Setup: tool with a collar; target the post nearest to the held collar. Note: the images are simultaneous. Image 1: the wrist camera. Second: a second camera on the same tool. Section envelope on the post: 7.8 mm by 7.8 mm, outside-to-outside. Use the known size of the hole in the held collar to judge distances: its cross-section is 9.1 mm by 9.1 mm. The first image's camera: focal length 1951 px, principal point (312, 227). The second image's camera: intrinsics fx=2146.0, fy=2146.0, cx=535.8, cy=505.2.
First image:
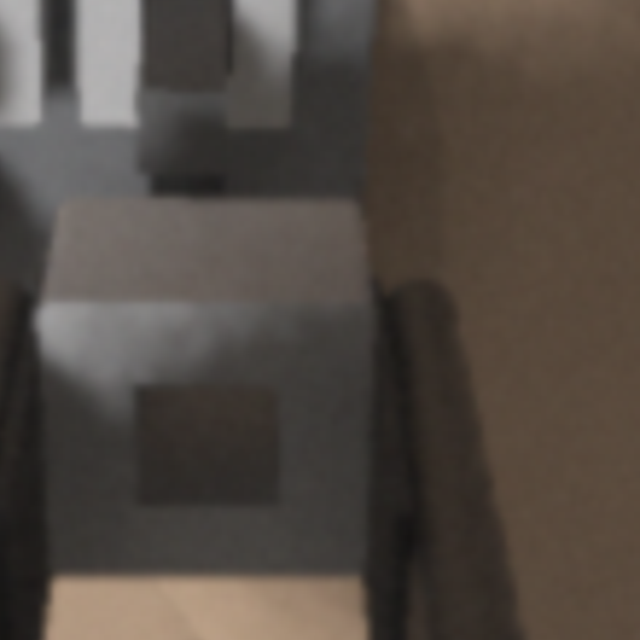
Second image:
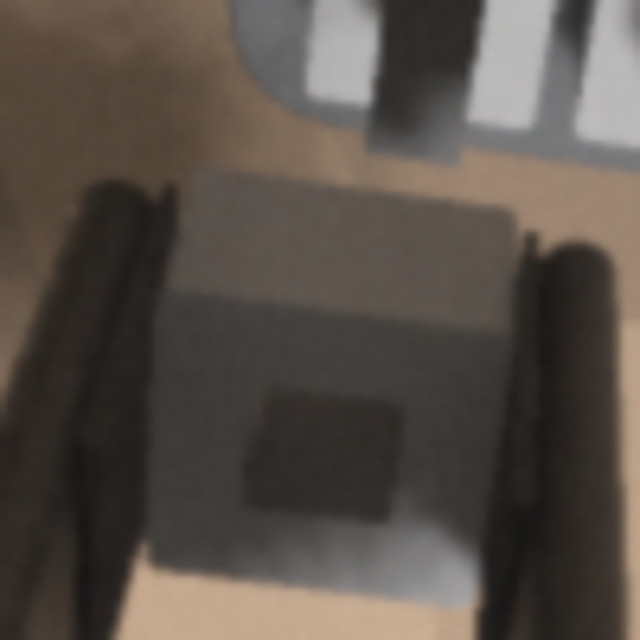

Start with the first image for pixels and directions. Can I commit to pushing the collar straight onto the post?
No. Swing the collar's back end 2.0° to the far side, pivoting on its leading end. Move the collar 3 mm left and 1 mm to the far side. Then guide it straight on.
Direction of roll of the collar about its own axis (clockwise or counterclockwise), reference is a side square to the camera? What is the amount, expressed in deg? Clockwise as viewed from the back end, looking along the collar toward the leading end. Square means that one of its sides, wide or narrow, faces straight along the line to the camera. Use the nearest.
counterclockwise, 1.6°
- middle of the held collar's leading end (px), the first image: (210, 330)
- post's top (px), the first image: (180, 133)
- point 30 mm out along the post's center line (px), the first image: (171, 310)
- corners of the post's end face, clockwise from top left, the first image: (135, 90), (227, 92), (225, 175), (135, 173)
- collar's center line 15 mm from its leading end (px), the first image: (207, 444)
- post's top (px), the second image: (418, 115)
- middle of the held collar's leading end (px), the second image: (343, 323)
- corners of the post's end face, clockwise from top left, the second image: (374, 61), (474, 76), (460, 167), (363, 152)
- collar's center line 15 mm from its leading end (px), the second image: (322, 454)
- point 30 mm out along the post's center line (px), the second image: (391, 298)
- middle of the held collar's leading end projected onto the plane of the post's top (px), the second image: (381, 114)
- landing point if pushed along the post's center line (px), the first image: (214, 129)
